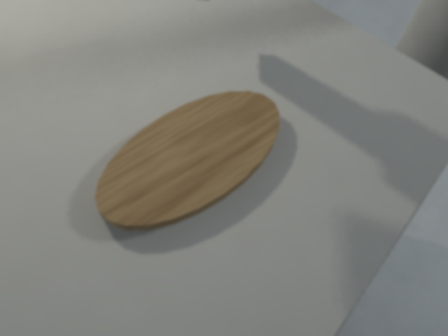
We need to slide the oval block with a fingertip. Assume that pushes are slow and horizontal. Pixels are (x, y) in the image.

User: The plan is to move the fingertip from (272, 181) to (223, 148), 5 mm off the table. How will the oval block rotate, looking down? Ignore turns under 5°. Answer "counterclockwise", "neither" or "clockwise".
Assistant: counterclockwise

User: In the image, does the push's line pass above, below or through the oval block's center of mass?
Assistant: Above it

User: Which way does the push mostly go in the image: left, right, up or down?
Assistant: left
